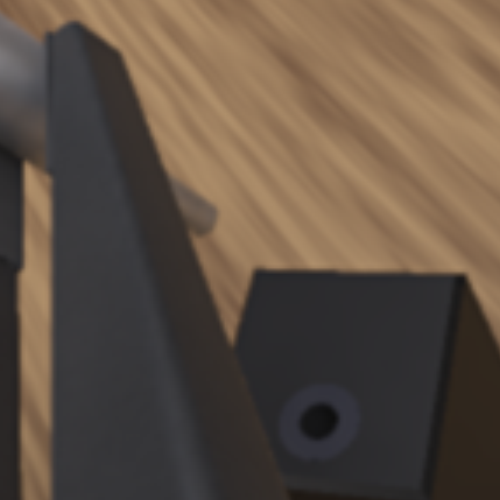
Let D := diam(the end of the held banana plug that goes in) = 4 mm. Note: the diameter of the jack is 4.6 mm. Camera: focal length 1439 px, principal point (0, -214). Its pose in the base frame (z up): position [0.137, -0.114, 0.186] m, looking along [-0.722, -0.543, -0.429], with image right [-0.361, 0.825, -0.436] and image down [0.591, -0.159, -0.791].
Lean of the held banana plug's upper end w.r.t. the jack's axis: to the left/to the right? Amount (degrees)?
22° left

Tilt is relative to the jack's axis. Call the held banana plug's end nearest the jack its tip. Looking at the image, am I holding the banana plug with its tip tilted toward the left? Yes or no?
No

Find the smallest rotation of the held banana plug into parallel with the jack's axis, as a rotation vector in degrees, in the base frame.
[-21, -9, 0]

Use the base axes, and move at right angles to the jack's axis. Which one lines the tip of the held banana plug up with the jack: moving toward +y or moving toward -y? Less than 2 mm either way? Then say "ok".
+y

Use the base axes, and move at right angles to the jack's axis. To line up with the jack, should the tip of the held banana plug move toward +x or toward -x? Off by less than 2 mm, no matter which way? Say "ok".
+x

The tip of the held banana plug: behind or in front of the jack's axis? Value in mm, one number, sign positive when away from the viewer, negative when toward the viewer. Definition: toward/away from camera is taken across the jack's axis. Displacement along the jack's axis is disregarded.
7.8

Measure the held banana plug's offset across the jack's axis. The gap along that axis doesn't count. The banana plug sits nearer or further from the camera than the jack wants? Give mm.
Further, 7.8 mm.
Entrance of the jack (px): (319, 421)
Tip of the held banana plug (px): (208, 222)
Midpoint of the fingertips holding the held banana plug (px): (34, 79)
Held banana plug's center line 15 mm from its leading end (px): (108, 154)
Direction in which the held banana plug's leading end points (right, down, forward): [0.75, 0.58, 0.32]
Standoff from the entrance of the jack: 26.0 mm
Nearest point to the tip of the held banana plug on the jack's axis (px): (234, 271)
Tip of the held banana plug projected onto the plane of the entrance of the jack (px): (291, 370)
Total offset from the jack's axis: 7.8 mm
